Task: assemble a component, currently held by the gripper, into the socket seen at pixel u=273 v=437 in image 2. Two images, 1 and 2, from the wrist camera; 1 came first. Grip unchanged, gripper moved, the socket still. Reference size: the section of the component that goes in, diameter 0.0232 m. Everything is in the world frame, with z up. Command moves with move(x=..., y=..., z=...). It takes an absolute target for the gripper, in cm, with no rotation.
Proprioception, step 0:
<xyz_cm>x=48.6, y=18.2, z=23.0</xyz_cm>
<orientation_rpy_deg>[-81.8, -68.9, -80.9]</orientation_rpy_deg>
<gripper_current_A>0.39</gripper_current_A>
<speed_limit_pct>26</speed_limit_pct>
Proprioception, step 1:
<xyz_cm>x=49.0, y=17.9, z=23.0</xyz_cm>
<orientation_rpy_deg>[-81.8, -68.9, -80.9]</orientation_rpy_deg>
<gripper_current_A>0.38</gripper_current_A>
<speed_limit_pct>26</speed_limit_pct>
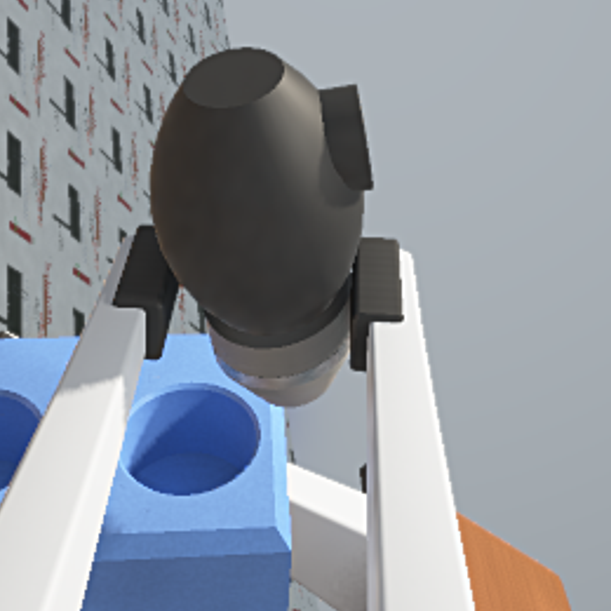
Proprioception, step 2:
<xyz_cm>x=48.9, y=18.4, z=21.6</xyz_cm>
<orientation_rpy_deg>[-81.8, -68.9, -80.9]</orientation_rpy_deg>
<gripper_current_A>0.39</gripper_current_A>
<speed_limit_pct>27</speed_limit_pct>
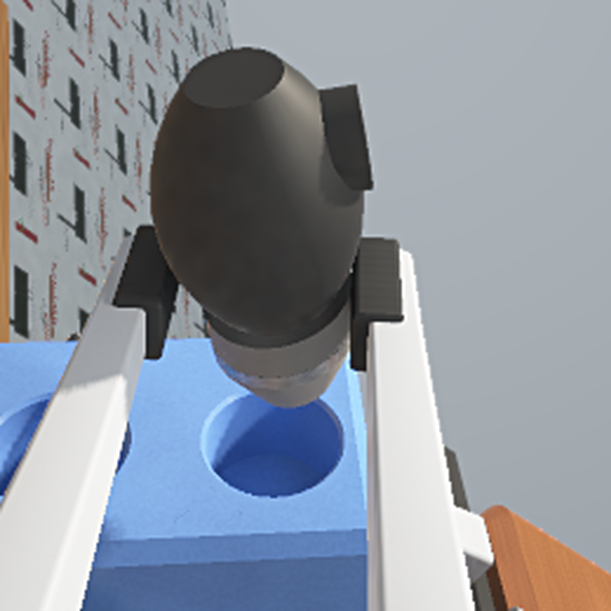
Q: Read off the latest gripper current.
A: 0.39 A
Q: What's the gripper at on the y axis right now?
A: 18.4
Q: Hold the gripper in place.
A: move(x=48.9, y=18.4, z=21.6)
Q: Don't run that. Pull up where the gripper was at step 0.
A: x=48.6, y=18.2, z=23.0
